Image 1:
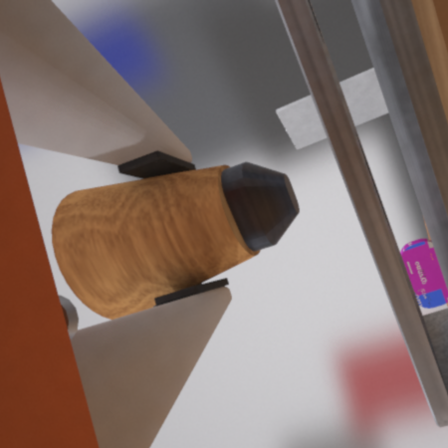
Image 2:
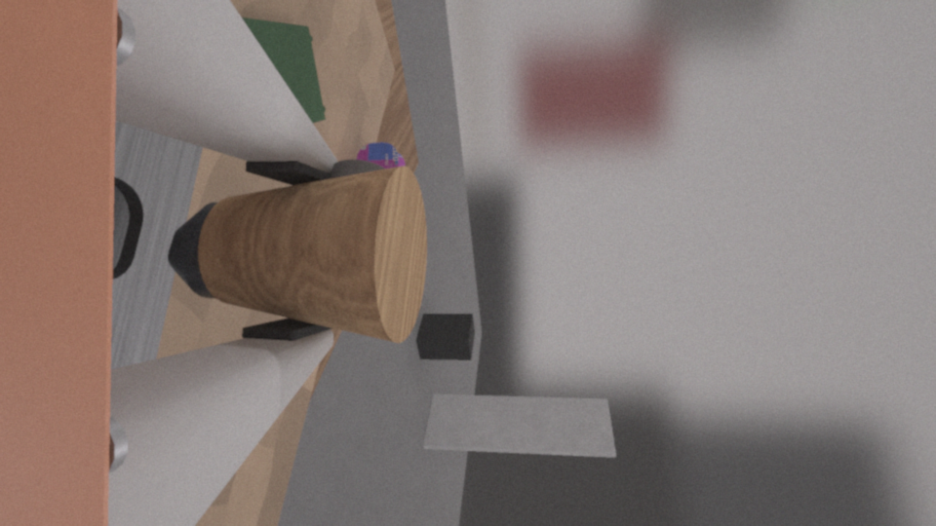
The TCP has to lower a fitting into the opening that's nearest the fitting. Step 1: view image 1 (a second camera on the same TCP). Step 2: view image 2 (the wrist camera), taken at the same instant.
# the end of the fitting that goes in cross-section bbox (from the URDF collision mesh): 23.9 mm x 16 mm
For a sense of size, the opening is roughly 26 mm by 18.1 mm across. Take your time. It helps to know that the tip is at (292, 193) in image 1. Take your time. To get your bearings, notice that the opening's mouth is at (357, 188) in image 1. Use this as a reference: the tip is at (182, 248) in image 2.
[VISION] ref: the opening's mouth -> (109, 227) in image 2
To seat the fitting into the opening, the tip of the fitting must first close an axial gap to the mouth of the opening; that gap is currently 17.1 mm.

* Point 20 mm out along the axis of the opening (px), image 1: (285, 215)
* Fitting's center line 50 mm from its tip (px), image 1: (132, 247)
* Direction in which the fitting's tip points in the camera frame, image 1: [0.94, -0.29, -0.16]
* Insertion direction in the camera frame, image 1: [0.93, -0.33, -0.19]
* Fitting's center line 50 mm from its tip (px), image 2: (374, 253)
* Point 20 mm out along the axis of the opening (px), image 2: (182, 225)
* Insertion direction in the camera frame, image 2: [-0.99, 0.01, 0.14]
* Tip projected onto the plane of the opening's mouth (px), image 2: (121, 250)
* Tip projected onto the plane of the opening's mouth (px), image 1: (351, 170)
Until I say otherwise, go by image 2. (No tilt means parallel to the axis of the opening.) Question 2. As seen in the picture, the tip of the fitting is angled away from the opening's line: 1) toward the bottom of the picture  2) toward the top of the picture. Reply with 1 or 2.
2
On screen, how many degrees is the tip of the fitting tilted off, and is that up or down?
2°, up
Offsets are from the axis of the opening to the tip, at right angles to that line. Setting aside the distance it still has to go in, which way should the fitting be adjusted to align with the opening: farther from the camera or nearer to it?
Nearer
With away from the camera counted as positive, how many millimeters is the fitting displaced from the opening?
2.9 mm
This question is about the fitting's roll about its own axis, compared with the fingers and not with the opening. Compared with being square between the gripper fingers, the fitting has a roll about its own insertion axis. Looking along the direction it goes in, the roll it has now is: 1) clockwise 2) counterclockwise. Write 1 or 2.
1
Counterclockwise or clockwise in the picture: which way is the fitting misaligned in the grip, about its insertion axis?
clockwise
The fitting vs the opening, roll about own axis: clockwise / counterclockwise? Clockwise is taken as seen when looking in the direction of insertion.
Clockwise
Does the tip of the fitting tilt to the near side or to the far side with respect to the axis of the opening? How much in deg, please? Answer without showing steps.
Far side, 2°
